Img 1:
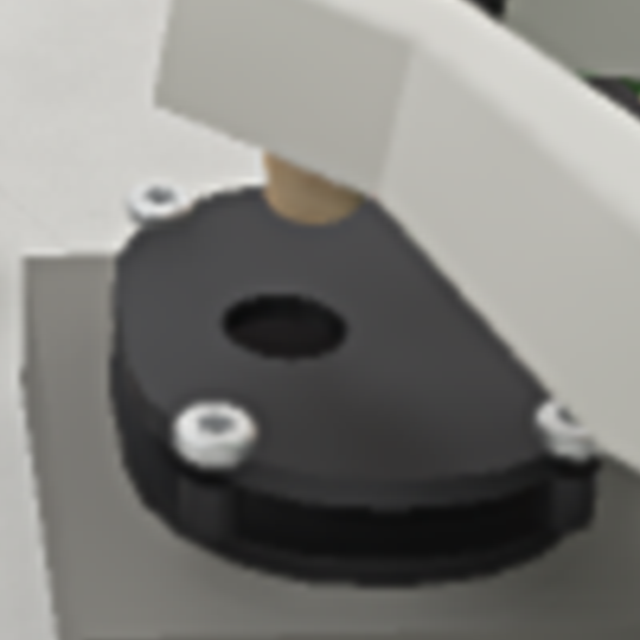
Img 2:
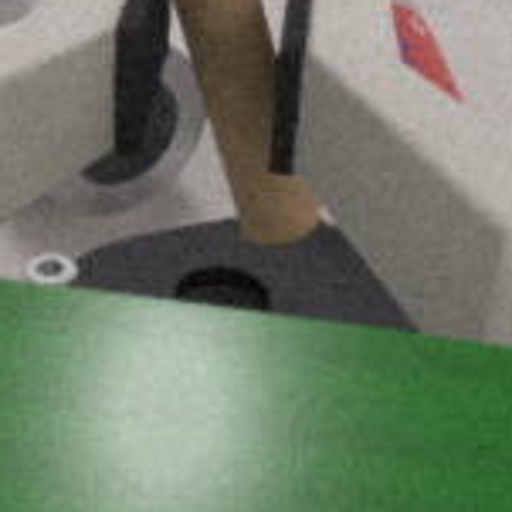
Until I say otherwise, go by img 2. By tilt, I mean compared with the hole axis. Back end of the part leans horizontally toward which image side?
Left
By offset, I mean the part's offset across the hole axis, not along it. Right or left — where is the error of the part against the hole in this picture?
Right
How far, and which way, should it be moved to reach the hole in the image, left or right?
5.9 mm left
